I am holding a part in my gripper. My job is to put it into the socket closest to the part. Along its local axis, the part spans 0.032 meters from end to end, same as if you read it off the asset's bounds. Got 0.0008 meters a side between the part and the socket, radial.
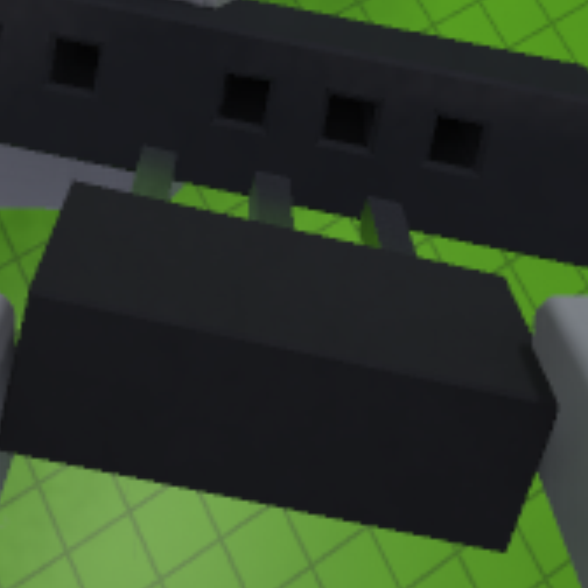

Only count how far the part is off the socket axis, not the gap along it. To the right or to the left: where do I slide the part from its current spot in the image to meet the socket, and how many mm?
To the right, 8 mm

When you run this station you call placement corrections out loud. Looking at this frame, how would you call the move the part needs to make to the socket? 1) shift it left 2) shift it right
2

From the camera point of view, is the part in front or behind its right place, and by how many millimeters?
Behind, 5 mm

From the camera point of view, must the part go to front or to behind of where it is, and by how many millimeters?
To front, 5 mm

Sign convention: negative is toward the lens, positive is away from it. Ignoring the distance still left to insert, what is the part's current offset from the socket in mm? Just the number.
5

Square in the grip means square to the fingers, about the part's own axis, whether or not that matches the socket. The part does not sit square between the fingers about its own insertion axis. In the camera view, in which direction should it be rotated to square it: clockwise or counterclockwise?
Counterclockwise

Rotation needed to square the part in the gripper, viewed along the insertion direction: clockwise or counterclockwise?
Counterclockwise

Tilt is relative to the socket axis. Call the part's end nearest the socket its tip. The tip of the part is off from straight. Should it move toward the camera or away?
away

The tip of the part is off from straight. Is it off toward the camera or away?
toward

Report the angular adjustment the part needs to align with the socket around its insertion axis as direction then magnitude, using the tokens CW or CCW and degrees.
CCW 4

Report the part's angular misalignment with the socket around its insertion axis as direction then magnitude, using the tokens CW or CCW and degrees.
CW 4

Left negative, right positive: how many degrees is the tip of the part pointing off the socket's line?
-5°

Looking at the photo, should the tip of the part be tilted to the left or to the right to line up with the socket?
To the right.

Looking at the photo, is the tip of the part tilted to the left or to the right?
To the left.
